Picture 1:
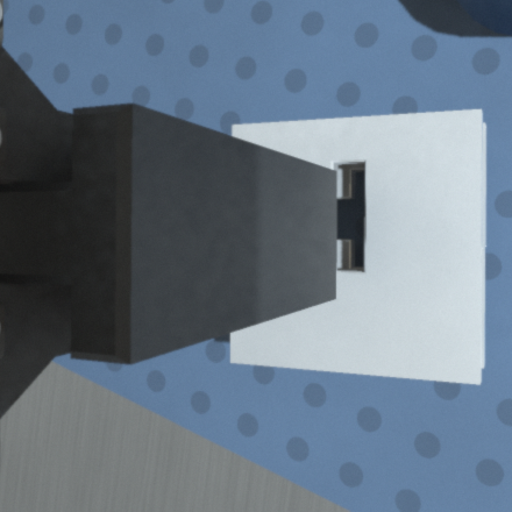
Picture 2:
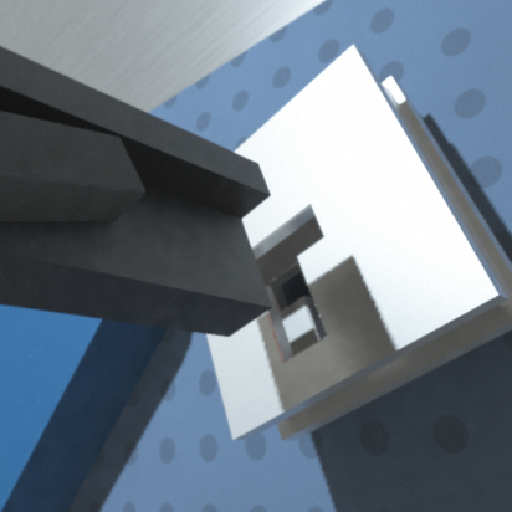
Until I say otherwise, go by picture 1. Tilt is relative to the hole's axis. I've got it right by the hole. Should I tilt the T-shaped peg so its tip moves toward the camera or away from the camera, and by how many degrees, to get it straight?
Tip away from the camera, 2°

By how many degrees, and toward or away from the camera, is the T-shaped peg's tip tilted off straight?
2 degrees, toward the camera.

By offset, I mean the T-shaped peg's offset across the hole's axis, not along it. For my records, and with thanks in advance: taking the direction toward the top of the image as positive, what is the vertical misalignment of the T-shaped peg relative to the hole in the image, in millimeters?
-5 mm
